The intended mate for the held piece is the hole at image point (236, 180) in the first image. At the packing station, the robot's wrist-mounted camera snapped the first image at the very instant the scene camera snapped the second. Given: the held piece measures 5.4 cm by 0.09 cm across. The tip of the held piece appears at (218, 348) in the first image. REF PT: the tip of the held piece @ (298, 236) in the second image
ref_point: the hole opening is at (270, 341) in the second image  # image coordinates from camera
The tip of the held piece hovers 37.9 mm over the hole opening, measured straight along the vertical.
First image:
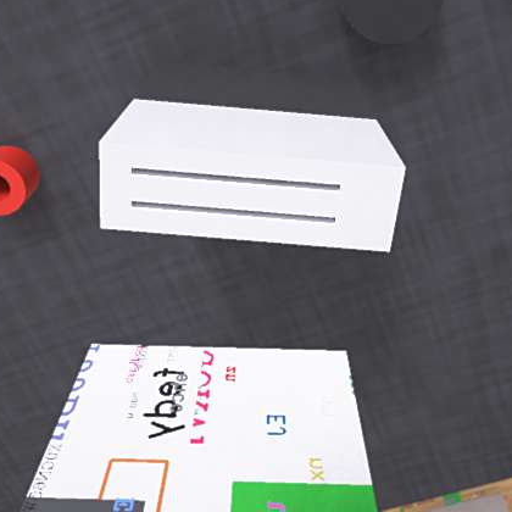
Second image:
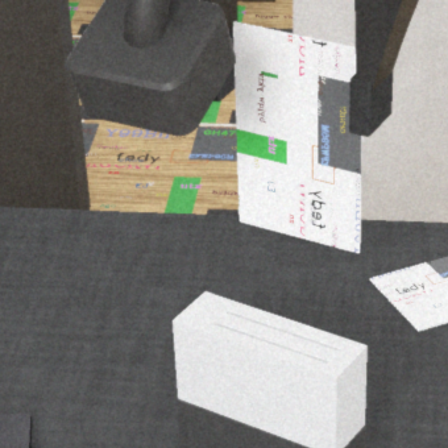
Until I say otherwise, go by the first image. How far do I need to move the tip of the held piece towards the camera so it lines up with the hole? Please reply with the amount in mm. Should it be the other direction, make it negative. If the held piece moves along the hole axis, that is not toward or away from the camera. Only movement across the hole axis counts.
22.8
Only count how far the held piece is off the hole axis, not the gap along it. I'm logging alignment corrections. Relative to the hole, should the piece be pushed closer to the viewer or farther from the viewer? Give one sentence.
It should be pushed closer to the viewer.
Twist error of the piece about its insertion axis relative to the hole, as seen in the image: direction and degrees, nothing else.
counterclockwise 4°
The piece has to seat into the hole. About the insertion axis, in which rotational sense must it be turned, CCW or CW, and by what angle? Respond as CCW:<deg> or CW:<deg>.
CW:4
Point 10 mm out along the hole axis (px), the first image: (234, 196)
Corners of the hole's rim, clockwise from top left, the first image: (133, 168), (338, 185), (337, 191), (133, 174)
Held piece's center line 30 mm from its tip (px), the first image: (204, 473)
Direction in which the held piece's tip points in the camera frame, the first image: [0.02, -0.34, 0.94]
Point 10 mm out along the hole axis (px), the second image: (269, 321)
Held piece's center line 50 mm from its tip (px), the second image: (298, 124)
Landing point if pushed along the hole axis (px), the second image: (299, 314)
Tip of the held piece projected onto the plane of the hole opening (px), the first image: (228, 255)
